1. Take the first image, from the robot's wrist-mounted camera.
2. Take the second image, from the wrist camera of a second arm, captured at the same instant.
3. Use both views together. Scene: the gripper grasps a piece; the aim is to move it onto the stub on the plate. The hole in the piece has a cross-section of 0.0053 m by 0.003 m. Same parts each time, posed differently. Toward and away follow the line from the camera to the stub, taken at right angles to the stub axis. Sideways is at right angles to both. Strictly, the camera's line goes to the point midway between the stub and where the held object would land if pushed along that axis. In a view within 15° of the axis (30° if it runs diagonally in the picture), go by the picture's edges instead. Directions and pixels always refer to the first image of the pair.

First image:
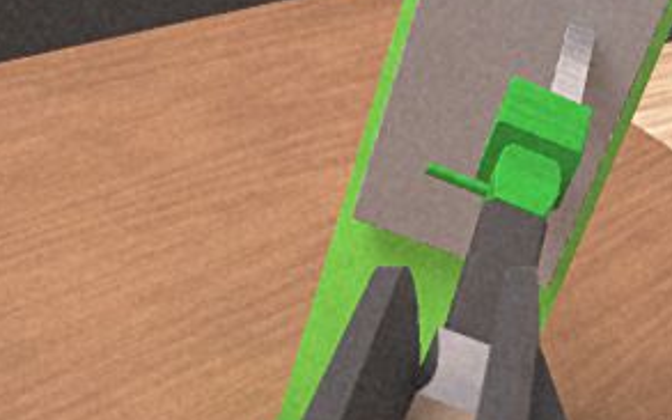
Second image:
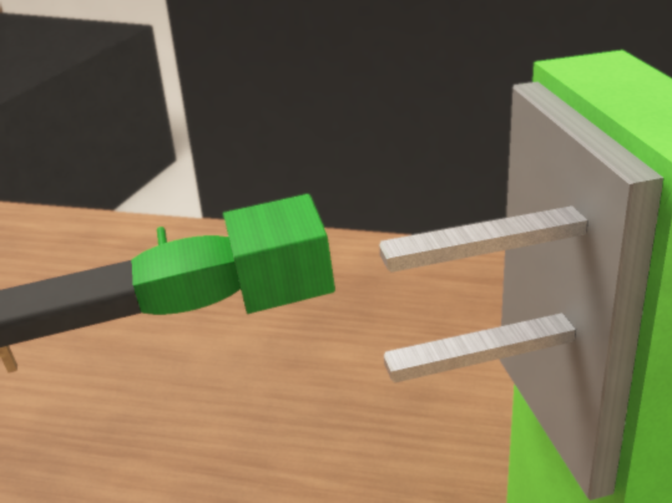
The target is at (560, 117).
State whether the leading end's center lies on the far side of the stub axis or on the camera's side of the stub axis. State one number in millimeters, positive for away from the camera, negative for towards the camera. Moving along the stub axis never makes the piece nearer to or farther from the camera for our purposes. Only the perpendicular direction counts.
-3.1
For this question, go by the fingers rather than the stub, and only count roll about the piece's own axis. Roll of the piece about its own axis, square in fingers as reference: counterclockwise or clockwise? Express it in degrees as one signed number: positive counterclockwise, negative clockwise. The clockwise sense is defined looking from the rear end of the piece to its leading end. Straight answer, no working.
-23
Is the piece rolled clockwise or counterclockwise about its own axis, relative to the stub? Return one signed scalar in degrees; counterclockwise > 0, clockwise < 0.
-2
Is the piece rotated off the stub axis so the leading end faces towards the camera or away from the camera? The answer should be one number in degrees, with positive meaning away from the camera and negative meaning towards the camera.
-3
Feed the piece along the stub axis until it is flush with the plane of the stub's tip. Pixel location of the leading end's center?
(547, 95)

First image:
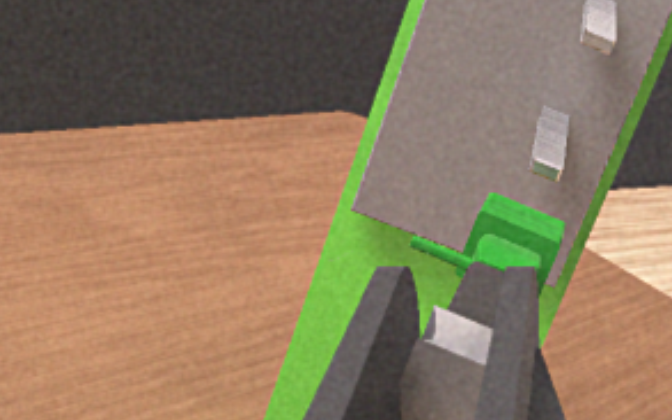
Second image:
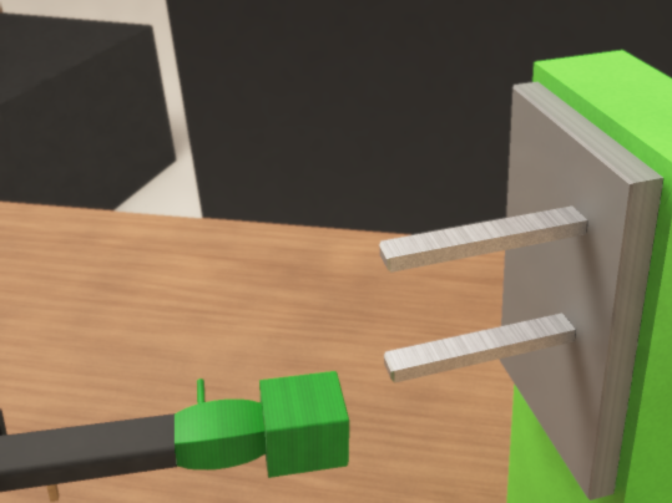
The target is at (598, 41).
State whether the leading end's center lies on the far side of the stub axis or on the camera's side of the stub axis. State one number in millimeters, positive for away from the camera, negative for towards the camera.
30.9
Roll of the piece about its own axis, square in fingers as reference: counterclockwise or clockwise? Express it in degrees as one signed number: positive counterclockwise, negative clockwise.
-23
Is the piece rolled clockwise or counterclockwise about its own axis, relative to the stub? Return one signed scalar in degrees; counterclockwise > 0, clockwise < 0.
-1
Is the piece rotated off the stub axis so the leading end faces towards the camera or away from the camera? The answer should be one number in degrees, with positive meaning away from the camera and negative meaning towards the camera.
5
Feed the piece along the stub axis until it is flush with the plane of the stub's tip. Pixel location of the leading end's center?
(519, 220)

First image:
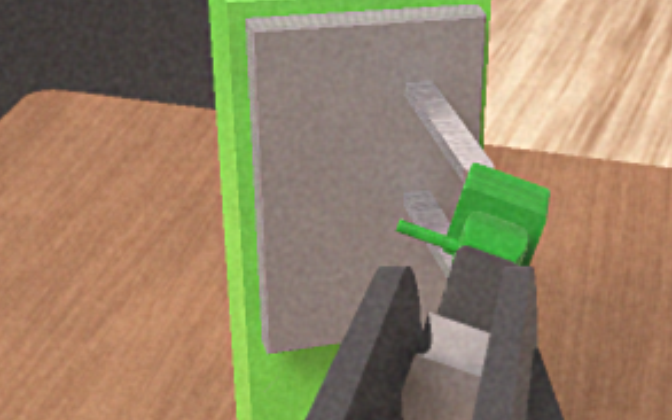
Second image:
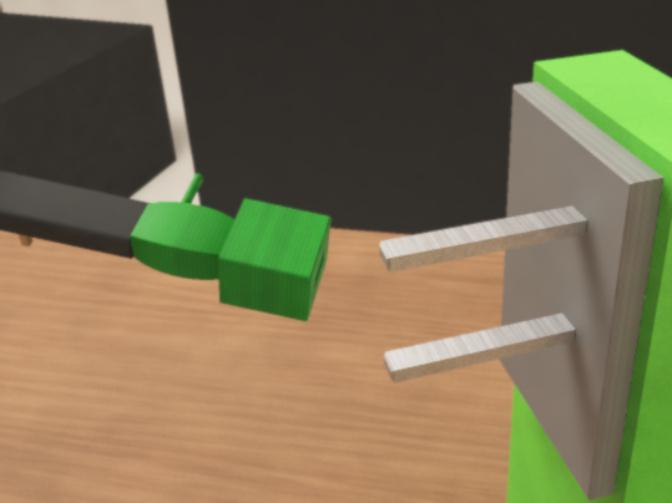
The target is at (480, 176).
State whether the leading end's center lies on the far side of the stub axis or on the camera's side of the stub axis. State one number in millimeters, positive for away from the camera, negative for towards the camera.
0.0
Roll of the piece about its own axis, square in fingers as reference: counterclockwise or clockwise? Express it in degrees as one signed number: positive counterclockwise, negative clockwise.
-21
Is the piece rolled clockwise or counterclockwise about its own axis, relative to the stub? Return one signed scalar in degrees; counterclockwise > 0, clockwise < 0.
-18
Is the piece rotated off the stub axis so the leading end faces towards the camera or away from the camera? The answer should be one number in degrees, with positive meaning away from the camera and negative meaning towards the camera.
23
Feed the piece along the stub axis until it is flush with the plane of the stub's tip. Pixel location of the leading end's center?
(480, 175)

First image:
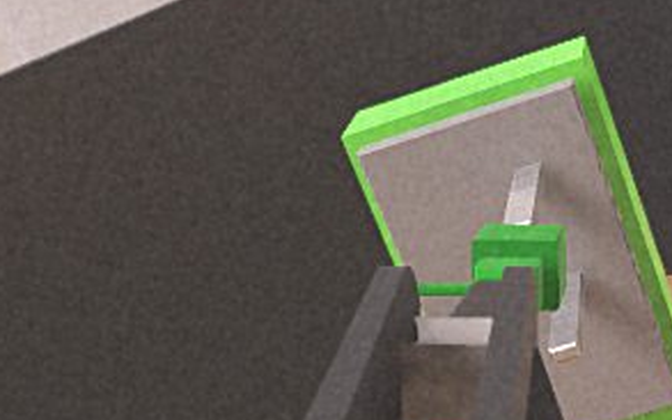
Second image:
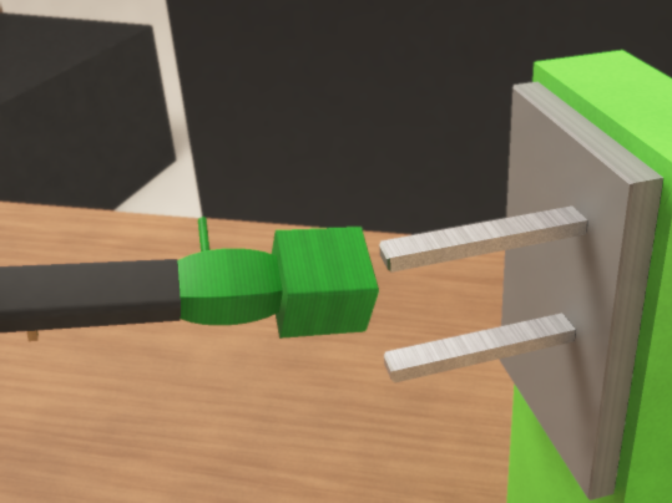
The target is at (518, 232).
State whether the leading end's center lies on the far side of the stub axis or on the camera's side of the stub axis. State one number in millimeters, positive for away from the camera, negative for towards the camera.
2.7
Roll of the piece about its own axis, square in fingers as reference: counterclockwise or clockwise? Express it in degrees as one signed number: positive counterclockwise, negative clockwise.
0
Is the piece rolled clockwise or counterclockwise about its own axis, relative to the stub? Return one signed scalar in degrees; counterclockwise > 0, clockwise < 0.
-18
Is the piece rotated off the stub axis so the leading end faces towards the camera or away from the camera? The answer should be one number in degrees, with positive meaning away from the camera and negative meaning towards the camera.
8
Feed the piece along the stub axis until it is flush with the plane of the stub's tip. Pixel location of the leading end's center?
(527, 250)

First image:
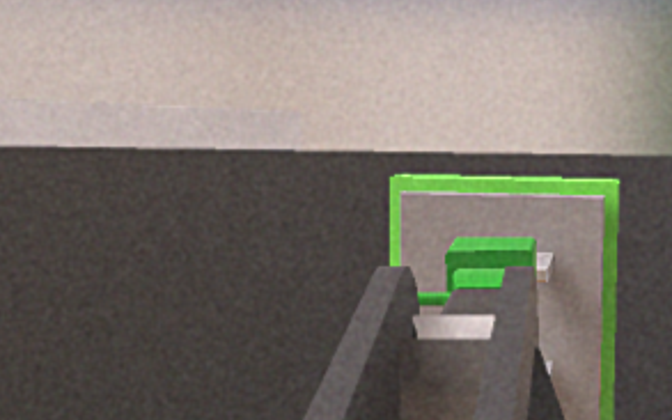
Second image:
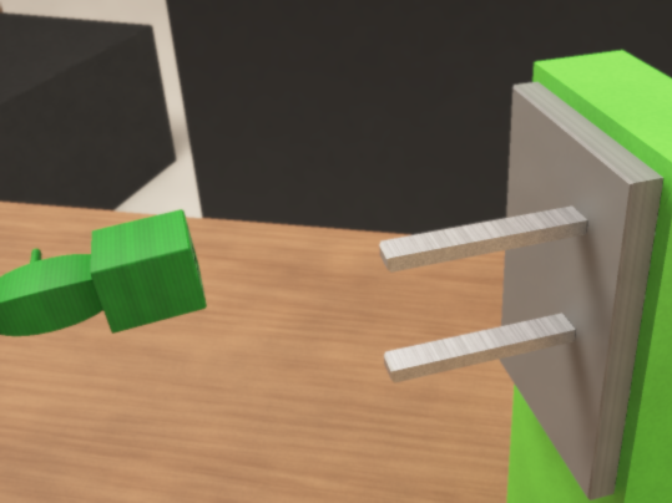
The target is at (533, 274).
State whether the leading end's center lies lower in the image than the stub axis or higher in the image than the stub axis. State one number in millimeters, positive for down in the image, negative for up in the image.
-3.2
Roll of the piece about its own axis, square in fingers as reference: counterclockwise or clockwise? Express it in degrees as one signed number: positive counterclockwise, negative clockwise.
0
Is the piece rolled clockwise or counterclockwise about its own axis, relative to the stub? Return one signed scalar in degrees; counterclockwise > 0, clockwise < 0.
1
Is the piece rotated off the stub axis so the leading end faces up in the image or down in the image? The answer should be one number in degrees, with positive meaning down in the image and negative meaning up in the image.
-5
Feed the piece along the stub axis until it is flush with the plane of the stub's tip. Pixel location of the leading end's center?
(507, 256)
